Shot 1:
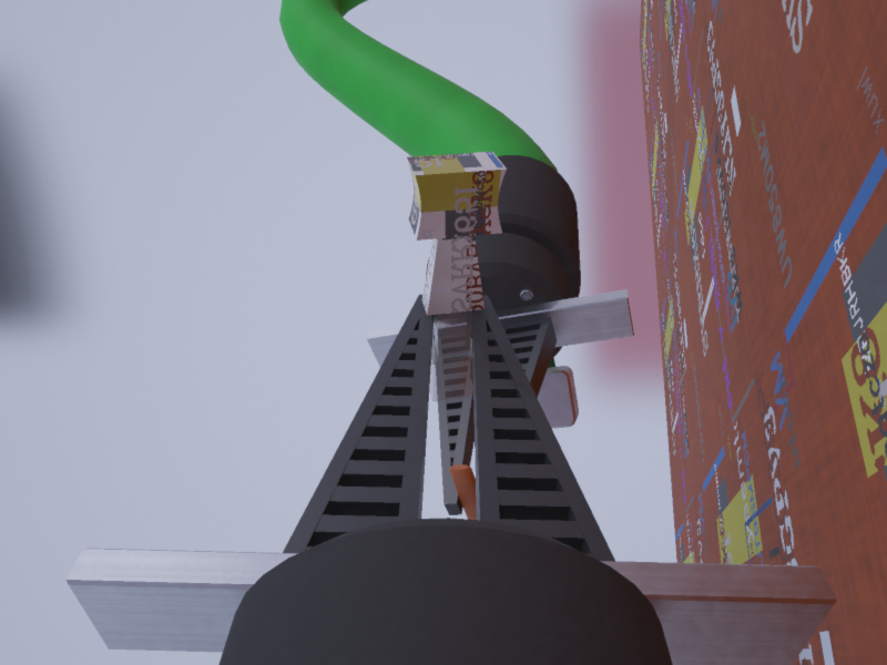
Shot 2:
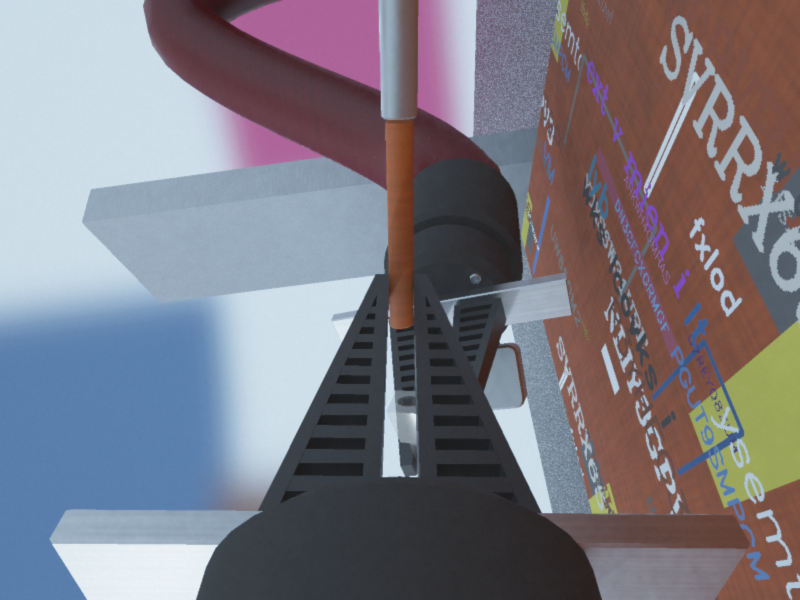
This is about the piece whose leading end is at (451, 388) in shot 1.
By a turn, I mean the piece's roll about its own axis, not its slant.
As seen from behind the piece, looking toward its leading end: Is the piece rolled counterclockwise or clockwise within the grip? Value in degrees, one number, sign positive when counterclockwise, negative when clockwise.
13.1
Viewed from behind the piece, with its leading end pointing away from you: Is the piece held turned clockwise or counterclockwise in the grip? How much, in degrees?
13.1 degrees counterclockwise
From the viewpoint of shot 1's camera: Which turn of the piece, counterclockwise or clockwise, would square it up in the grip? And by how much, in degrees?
13.1 degrees clockwise
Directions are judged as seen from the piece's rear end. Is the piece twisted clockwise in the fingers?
no
